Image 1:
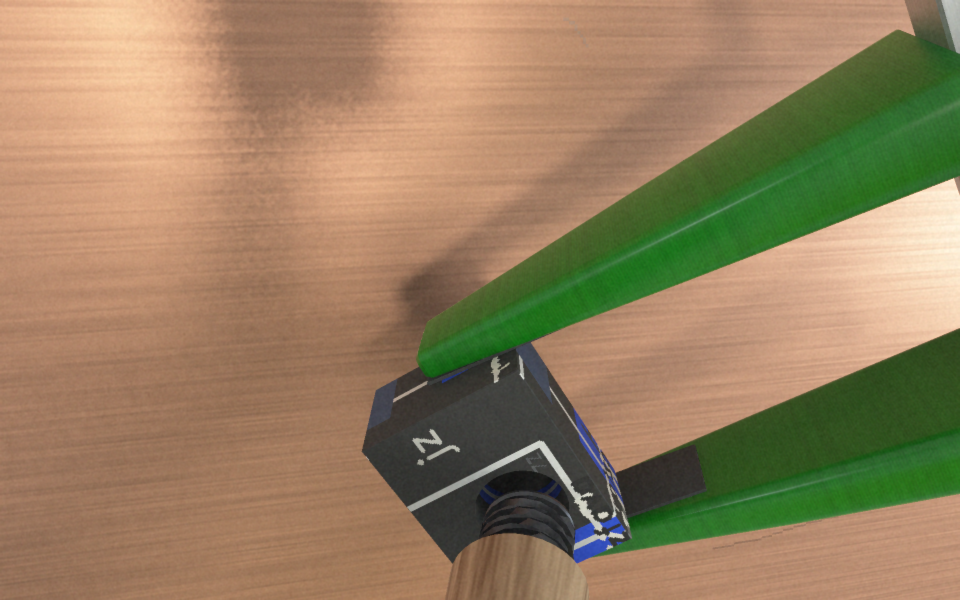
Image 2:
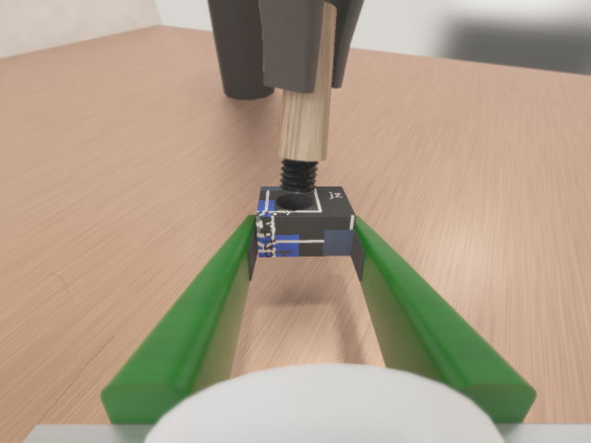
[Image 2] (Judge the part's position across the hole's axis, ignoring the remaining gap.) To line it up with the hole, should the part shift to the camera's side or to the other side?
the other side
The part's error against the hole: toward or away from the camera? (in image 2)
Toward
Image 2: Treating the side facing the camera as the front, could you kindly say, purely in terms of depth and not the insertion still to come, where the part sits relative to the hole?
In front of it
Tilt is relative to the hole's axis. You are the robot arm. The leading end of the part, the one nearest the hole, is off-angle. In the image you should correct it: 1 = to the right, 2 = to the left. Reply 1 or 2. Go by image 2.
1
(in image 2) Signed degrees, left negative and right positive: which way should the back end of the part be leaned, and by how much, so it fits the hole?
-4°
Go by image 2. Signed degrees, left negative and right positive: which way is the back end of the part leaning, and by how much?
+4°
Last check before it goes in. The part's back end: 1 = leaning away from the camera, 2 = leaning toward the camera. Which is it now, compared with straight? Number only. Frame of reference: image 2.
1
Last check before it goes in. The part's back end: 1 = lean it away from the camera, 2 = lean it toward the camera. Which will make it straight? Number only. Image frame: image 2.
2
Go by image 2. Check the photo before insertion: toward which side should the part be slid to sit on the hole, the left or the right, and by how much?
The left, 1.0 mm
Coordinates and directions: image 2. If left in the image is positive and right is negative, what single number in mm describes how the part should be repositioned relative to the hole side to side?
+1.0 mm
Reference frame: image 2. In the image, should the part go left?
Yes
